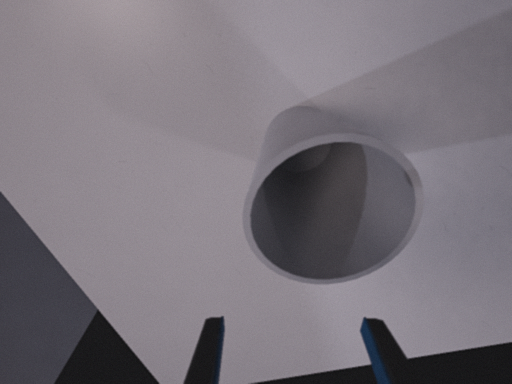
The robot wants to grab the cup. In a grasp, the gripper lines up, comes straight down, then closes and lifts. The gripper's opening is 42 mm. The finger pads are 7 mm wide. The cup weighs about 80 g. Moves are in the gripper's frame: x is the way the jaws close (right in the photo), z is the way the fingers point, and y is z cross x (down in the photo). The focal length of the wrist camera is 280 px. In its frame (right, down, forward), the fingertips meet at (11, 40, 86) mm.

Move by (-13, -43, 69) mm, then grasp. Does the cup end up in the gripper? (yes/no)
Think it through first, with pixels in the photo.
Open fingertips: (207, 123) and (300, 123)
Their height above the table: 90 mm
Way in: a finger hits the cup at (309, 139).
Answer: no
